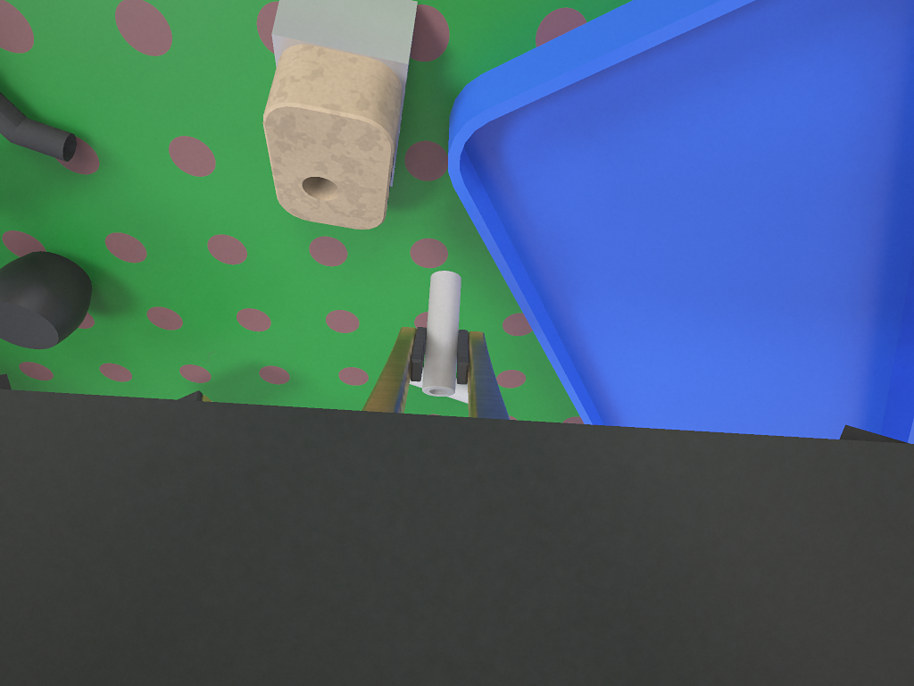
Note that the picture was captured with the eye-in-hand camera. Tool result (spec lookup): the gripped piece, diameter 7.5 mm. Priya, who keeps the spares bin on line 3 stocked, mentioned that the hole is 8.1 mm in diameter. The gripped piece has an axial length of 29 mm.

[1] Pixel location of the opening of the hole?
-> (320, 188)
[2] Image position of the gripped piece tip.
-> (446, 278)
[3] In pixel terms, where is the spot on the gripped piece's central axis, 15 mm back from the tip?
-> (442, 334)
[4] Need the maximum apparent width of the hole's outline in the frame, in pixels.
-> 39
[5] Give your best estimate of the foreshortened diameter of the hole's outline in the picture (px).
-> 22
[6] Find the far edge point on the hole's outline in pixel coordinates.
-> (321, 199)
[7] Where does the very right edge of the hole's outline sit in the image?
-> (339, 192)
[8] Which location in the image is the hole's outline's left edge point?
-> (302, 185)
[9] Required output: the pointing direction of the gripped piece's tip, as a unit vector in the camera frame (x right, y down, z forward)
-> [0.05, -0.93, 0.38]
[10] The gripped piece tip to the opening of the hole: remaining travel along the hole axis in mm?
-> 9.8 mm
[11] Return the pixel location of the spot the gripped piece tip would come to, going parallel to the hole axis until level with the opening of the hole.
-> (449, 244)
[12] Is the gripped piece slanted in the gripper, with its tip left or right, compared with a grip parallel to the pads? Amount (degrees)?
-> 0 degrees
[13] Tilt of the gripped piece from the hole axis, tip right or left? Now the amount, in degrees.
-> 2 degrees left
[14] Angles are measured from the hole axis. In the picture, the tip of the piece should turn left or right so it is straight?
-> right
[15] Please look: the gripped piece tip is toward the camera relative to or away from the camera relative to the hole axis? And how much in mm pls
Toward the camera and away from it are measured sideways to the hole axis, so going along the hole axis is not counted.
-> 12.9 mm away
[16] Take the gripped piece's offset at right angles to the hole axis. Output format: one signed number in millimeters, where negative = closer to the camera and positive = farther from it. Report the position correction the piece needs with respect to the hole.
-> -12.9
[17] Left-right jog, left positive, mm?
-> 31.3 mm
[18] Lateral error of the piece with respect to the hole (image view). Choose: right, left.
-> Right
